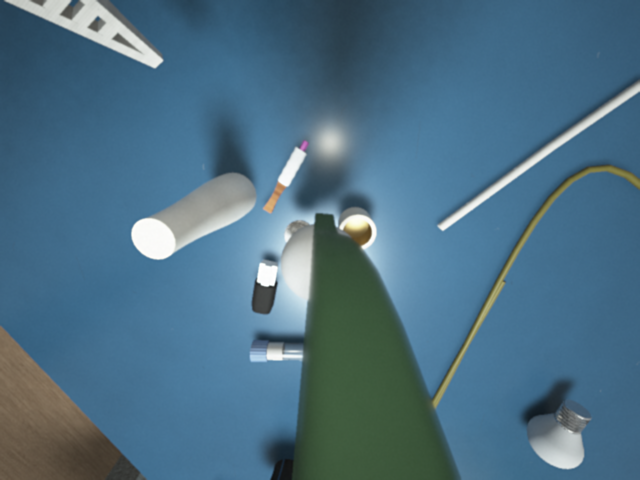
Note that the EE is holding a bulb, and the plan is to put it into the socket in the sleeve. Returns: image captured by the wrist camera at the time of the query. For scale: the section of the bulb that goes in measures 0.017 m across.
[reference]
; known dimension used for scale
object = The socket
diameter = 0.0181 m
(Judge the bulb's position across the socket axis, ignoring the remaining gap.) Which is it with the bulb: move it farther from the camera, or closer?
Move it farther from the camera, 2 mm.
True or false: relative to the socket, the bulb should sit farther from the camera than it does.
True
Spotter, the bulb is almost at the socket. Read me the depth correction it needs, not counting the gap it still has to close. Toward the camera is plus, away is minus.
-2 mm
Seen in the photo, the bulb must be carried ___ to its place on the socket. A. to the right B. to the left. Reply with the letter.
A
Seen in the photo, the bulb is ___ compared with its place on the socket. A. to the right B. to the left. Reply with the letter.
B
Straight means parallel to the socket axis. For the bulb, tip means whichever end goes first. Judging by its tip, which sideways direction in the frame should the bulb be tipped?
Right
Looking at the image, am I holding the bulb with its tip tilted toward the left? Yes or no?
Yes
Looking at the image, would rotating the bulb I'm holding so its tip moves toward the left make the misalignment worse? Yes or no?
Yes
